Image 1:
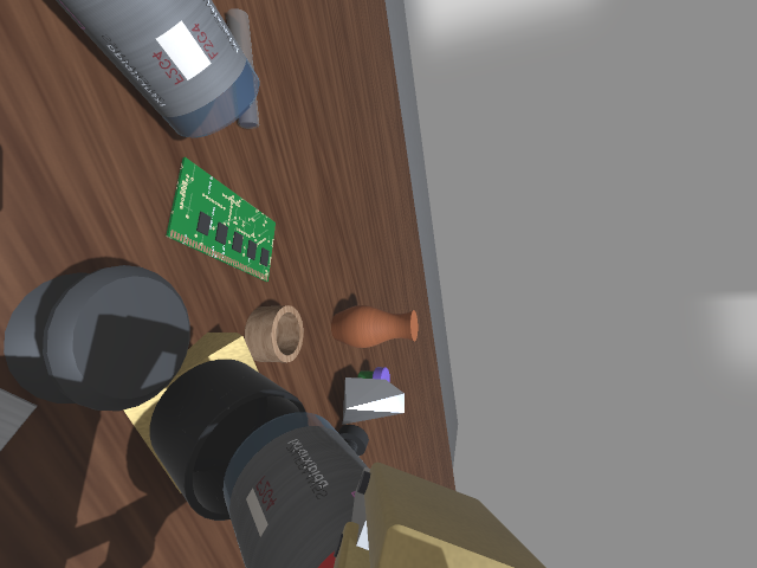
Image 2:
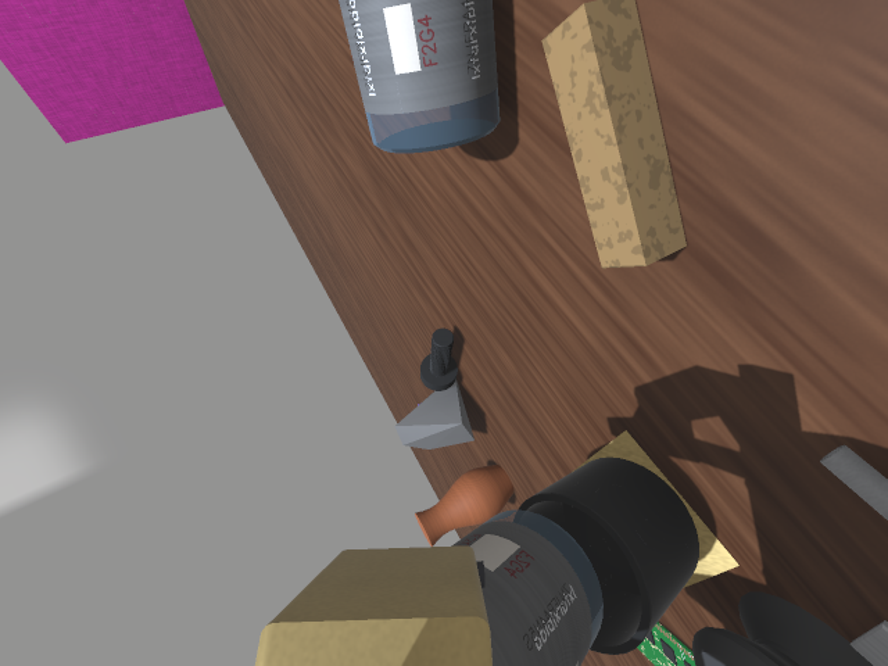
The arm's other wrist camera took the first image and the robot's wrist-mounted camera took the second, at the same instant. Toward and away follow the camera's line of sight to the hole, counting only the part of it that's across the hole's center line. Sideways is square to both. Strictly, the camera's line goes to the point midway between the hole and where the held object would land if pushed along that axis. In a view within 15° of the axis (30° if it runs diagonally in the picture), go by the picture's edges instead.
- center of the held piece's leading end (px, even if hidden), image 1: [284, 464]
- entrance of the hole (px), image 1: [254, 453]
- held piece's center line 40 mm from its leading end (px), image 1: [323, 534]
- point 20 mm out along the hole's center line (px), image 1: [279, 477]
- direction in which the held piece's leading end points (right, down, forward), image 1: [-0.55, -0.20, 0.81]
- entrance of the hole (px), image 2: [571, 571]
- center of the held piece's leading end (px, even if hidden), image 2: [534, 578]
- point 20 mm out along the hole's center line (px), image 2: [539, 599]
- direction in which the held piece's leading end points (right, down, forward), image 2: [0.60, -0.02, 0.80]
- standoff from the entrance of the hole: 11.8 mm
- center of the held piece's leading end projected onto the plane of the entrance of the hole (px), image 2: [553, 563]
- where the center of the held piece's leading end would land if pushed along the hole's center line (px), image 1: [270, 451]
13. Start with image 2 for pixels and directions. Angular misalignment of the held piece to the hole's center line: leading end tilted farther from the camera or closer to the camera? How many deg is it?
farther, 12°
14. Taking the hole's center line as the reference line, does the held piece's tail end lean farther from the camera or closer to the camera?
closer
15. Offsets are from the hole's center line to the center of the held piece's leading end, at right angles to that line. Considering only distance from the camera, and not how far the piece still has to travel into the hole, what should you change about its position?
Move it closer to the camera
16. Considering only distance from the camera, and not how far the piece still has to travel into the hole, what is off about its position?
It is too far from the camera
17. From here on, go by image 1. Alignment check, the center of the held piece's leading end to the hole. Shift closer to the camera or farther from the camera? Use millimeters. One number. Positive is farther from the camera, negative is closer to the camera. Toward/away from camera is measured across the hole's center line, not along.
-6.4
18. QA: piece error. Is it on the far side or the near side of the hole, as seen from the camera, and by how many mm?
Far side, 6.4 mm
